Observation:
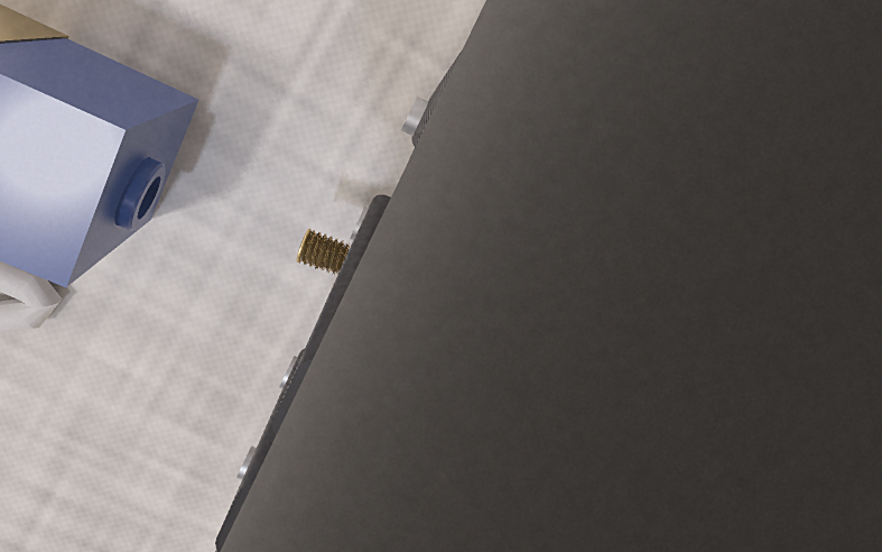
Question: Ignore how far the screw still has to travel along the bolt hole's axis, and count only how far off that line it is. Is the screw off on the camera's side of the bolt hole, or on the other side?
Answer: the camera's side
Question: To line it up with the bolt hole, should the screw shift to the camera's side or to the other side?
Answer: the other side
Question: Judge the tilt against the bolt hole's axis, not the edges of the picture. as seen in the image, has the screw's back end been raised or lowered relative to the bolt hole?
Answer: it's been raised.
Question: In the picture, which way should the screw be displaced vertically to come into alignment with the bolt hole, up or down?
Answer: Down
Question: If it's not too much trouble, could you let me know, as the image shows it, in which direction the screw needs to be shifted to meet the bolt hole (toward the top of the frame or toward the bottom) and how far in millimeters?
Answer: Toward the bottom of the frame, 2.8 mm
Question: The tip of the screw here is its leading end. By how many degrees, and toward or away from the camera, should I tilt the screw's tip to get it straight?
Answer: 7 degrees, toward the camera.
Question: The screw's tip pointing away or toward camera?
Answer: away
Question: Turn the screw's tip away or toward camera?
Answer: toward
